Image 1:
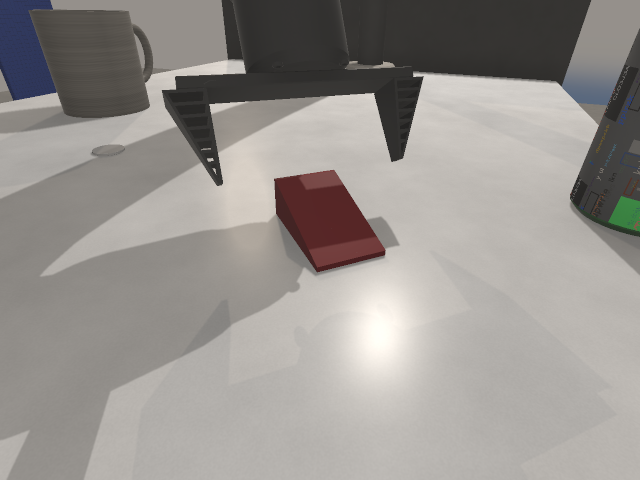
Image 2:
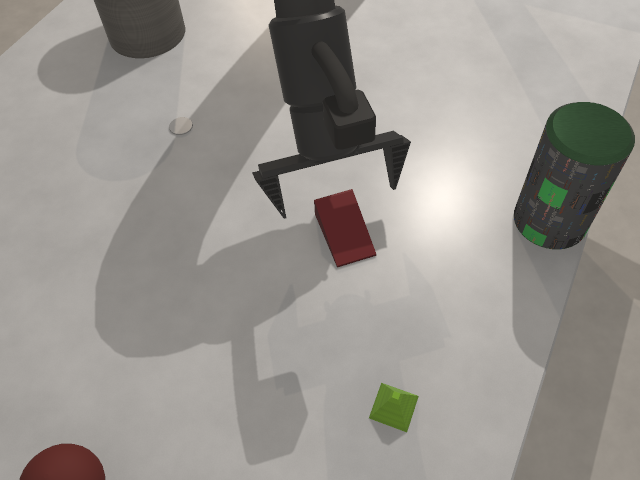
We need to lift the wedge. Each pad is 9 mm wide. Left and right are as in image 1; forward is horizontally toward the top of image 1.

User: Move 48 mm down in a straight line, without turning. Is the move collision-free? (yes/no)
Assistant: no
